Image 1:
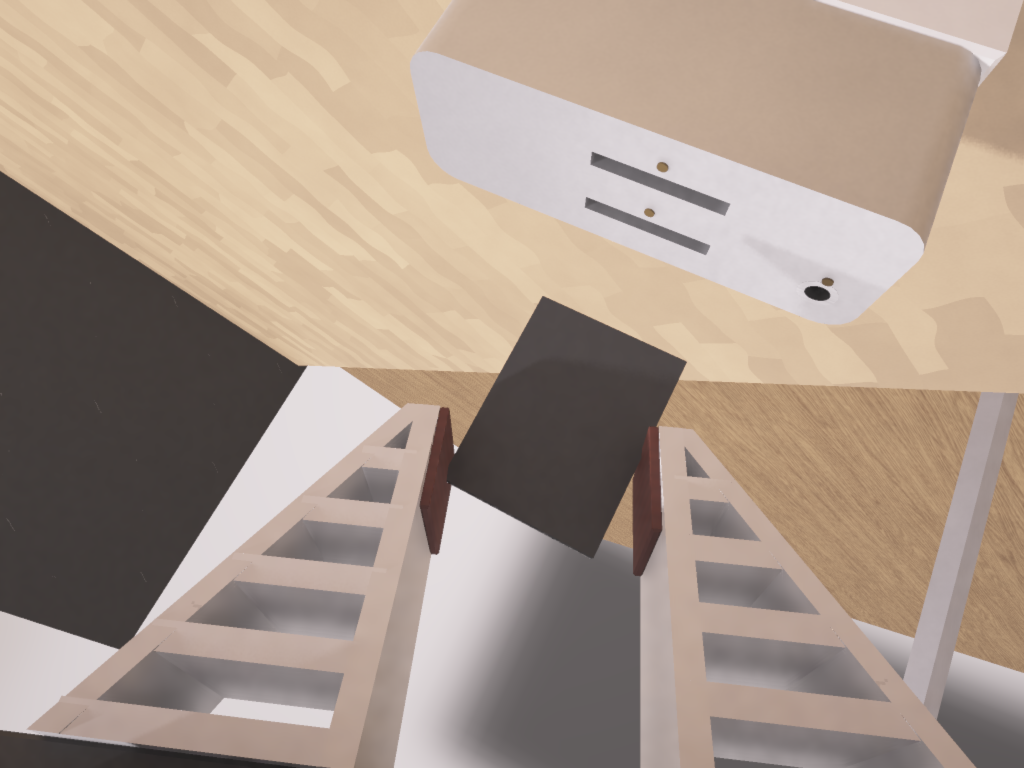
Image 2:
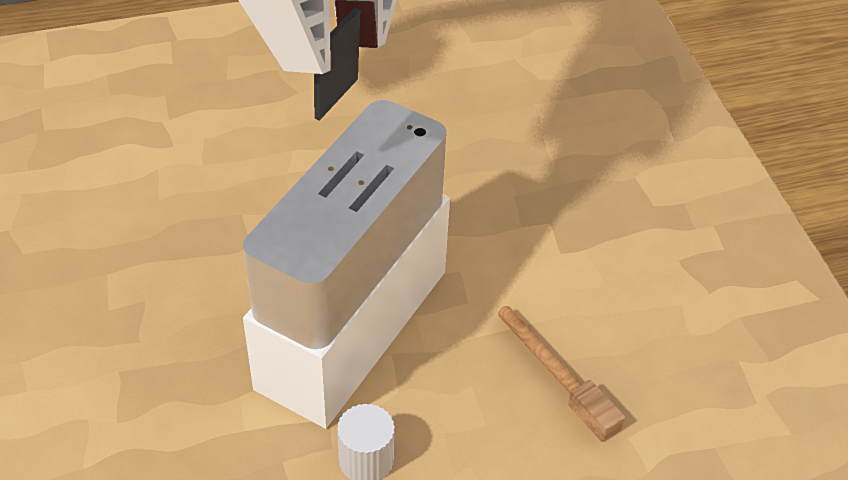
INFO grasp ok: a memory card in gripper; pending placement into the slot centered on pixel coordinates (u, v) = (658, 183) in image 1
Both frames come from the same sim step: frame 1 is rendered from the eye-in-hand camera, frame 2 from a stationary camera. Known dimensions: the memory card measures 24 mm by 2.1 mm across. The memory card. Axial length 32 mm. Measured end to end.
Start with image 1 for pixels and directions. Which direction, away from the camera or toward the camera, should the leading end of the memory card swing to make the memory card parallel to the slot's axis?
Away

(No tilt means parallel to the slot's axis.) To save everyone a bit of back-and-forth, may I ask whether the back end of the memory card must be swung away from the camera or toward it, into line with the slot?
Toward

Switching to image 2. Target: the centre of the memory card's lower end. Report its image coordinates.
(336, 98)

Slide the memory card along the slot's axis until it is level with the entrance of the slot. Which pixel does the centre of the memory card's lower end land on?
(338, 162)

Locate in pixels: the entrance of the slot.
(341, 174)

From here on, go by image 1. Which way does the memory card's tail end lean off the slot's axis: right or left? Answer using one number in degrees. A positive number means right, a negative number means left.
-1

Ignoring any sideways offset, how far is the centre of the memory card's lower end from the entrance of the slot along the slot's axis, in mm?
30.9 mm

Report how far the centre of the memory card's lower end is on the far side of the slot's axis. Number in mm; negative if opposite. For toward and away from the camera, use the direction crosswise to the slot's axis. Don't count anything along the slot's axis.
-4.4

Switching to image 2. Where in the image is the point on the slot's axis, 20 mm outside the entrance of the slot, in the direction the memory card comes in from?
(340, 133)

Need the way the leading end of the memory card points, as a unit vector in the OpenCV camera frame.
[-0.07, 0.60, 0.79]

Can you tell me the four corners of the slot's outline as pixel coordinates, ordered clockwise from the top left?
(356, 151), (364, 154), (325, 197), (317, 194)

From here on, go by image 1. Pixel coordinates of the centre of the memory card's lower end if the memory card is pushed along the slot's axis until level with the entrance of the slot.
(686, 177)

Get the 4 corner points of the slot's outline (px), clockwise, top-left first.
(591, 151), (730, 203), (724, 216), (590, 164)

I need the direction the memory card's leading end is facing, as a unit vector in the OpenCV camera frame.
[0.47, -0.85, 0.23]

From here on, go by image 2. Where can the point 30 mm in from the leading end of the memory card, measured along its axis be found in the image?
(337, 33)

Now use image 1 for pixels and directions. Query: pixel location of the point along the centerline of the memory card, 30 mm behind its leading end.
(522, 506)

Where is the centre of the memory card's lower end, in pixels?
(612, 329)
